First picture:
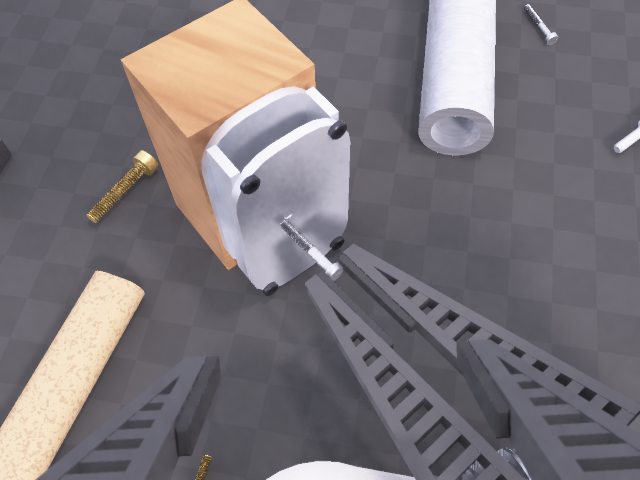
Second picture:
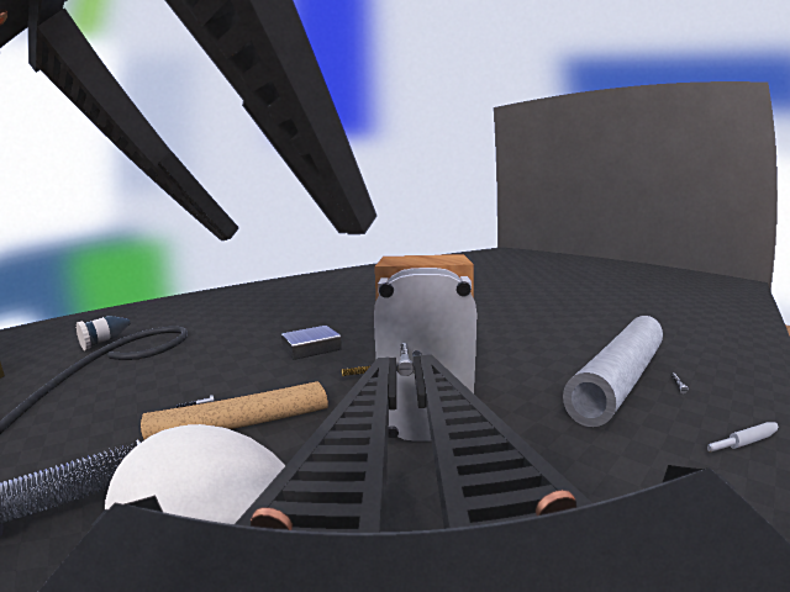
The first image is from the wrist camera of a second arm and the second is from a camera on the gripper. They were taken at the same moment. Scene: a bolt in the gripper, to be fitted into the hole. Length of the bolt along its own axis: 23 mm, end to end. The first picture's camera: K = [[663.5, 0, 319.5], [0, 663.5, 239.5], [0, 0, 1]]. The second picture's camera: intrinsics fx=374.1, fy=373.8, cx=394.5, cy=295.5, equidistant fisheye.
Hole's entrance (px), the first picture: (288, 214)
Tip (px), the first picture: (283, 223)
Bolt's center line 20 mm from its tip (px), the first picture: (328, 267)
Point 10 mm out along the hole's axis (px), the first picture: (308, 236)
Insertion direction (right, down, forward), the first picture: [-0.61, -0.68, 0.40]
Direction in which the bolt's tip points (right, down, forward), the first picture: [-0.66, -0.63, 0.41]
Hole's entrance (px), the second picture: (416, 354)
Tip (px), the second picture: (404, 346)
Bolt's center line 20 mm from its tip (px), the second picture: (405, 365)
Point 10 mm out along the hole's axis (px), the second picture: (416, 364)
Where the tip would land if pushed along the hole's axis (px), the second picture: (404, 342)
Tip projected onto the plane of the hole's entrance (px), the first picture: (274, 213)
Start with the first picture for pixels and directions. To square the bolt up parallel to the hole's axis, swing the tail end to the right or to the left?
Left
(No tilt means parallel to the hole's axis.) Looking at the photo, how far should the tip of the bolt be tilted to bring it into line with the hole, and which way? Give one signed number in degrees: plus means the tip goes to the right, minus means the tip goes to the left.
4°
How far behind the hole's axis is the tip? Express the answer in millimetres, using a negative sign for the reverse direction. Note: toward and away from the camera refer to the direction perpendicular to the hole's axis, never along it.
-6.7
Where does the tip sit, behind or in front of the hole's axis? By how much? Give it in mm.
In front, 6.7 mm
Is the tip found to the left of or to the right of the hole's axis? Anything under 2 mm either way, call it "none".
Left
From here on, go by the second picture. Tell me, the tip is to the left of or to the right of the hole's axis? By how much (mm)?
Left, 5.3 mm
